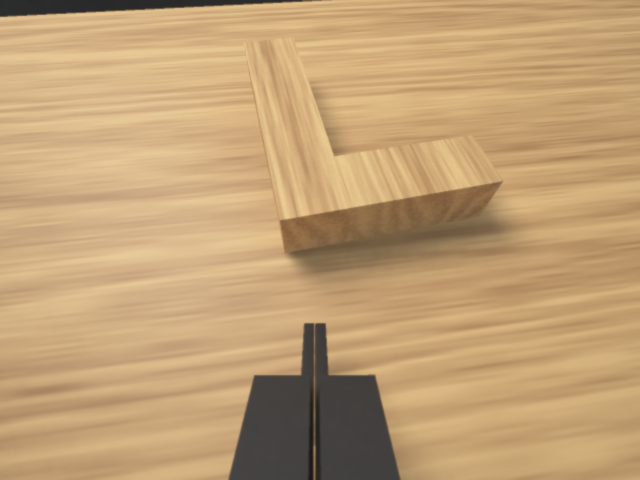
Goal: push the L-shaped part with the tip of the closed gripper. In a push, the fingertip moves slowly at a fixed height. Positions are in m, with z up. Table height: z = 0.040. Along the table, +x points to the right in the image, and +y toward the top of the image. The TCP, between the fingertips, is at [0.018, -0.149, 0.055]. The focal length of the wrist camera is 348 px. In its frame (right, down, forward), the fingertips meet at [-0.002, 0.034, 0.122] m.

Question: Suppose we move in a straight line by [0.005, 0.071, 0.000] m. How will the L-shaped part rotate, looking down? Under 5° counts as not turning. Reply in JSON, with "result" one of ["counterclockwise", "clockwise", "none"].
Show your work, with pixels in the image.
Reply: The push goes from [314, 337] to [325, 183].
In the image, it goes mostly up.
The center of mass is at [327, 149].
The push's line passes through the center of mass.
Pushing up, through the center of mass, slides it with almost no turn.
Answer: {"result": "none"}

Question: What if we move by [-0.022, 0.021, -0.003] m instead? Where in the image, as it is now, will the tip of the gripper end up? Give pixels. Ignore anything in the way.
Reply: [257, 286]
